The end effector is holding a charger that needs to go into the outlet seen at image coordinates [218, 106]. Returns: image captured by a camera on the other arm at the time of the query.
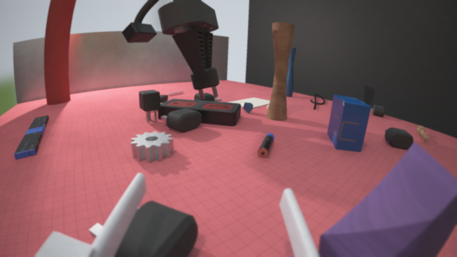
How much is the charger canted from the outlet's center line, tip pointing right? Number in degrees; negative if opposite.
14

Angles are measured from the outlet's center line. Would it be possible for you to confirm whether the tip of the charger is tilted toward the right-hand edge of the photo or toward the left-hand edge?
It is tilted toward the right-hand edge.

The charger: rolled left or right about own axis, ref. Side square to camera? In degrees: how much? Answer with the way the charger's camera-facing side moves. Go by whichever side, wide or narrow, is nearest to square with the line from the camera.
left, 18 deg

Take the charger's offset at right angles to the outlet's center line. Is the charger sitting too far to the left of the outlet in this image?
Yes

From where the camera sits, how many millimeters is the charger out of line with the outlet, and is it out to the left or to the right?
13.7 mm, to the left

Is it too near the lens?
No

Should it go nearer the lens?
Yes

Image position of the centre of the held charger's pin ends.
(209, 98)

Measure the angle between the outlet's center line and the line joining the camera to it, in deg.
77 deg

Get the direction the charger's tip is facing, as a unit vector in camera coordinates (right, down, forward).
[0.21, 0.92, 0.32]

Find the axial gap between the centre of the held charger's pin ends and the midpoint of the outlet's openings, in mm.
7.2 mm

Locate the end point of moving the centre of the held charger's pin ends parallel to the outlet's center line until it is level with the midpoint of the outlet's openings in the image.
(209, 102)
